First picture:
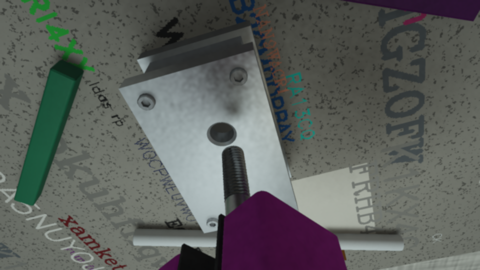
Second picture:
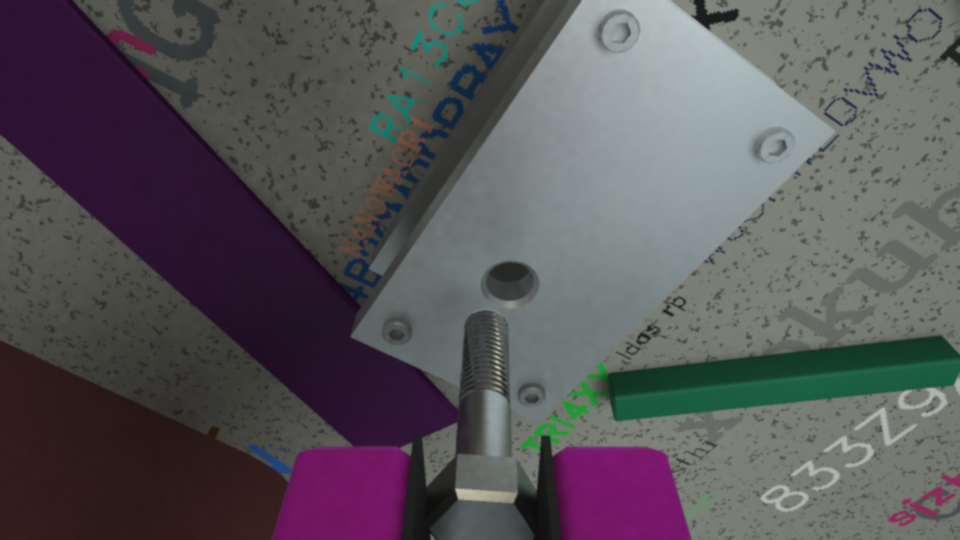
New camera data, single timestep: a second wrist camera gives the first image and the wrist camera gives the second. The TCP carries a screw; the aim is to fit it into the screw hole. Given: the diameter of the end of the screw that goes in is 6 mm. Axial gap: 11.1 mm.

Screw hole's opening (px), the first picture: (221, 134)
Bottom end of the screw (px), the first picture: (232, 153)
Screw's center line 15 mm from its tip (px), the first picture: (237, 198)
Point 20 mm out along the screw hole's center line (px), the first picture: (219, 183)
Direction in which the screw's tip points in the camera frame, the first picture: [-0.09, -0.62, 0.78]
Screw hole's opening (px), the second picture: (510, 285)
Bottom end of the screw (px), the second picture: (486, 326)
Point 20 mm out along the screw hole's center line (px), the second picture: (516, 380)
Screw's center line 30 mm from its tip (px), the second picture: (482, 515)
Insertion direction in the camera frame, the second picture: [0.00, -0.56, 0.83]
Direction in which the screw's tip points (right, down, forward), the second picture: [0.02, -0.49, 0.87]
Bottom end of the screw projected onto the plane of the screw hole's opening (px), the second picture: (485, 278)
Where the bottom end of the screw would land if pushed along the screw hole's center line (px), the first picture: (232, 128)

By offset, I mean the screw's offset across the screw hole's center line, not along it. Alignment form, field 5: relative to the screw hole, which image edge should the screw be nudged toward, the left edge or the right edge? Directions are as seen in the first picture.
Left edge

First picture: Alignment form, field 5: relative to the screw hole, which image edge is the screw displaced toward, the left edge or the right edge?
Right edge

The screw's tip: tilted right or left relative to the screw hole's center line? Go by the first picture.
Left

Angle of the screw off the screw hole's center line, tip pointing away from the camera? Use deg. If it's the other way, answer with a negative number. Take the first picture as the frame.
-2

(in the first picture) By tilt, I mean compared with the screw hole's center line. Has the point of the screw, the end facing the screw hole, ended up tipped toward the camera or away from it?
Toward the camera

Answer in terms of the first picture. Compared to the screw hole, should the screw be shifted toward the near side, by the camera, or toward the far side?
Toward the far side, 2.1 mm.

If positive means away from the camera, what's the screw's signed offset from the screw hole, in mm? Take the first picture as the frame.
-2.1 mm

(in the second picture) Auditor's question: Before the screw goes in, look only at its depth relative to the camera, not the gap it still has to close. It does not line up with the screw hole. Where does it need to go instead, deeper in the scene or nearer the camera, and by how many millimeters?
Deeper in the scene, 1.4 mm

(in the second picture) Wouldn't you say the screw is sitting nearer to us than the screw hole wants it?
Yes

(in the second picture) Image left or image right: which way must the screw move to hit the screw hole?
Image right

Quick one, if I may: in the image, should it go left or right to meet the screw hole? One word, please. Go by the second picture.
right

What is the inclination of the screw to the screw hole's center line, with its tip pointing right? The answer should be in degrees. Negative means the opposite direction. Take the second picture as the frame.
1

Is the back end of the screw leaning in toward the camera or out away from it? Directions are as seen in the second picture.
toward

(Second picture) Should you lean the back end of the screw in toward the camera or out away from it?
away
